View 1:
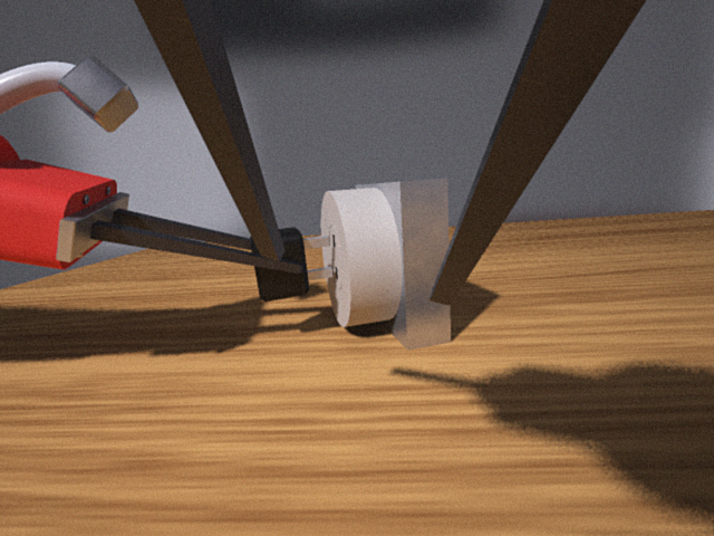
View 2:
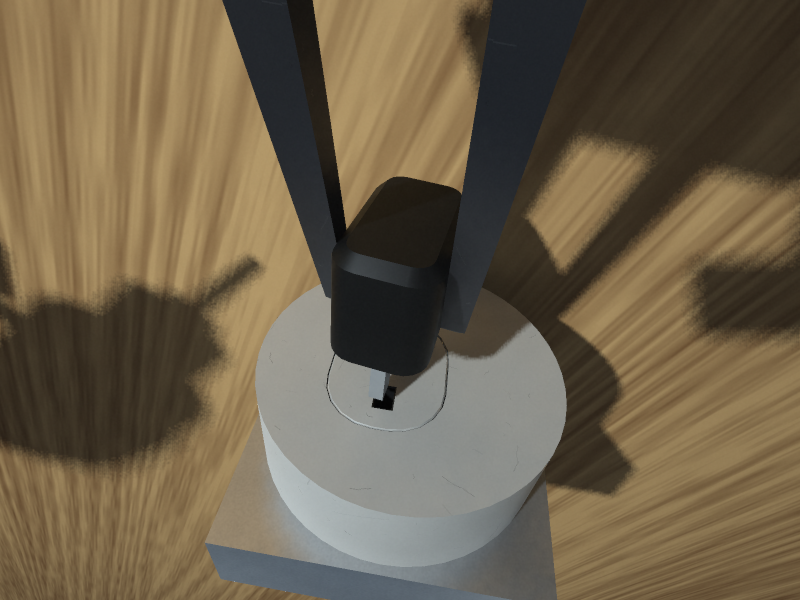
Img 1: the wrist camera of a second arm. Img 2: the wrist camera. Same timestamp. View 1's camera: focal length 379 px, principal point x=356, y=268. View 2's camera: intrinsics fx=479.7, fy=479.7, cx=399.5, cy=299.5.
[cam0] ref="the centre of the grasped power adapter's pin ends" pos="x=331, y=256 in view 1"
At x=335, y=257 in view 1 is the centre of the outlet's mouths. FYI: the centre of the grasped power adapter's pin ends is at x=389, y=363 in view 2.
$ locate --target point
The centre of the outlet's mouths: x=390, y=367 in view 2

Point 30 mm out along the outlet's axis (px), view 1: x=290, y=262
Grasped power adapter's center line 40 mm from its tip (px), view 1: x=270, y=265
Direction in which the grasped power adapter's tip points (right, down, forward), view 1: [0.96, -0.16, 0.23]
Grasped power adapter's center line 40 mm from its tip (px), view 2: x=404, y=251
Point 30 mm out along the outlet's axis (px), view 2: x=400, y=293
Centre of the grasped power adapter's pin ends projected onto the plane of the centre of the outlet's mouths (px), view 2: x=388, y=369
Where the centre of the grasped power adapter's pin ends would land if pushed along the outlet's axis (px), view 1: x=335, y=255
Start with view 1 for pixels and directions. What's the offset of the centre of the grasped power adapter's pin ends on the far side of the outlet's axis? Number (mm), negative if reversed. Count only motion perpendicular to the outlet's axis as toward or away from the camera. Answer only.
-0.4
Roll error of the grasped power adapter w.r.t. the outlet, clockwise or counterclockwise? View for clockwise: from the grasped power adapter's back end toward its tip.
Clockwise
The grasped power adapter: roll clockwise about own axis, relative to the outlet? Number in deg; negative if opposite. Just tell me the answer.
+8
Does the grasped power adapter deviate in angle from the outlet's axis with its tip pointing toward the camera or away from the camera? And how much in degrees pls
0°
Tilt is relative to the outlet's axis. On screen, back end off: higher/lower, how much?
Lower, 2°
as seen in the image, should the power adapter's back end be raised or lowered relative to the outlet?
it should be raised.
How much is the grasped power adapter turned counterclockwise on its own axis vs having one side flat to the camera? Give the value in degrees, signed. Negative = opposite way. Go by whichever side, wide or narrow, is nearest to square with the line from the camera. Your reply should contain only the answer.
-19
